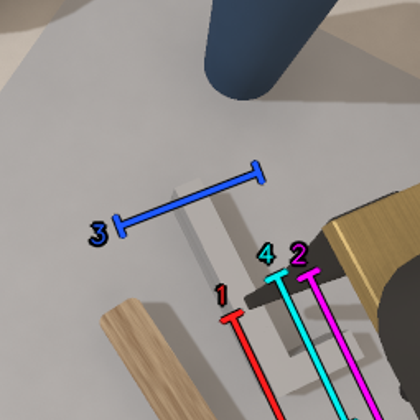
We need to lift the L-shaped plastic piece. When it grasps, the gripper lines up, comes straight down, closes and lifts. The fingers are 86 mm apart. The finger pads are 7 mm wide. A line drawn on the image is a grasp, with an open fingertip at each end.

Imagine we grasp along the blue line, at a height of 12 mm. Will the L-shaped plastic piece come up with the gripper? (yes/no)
yes
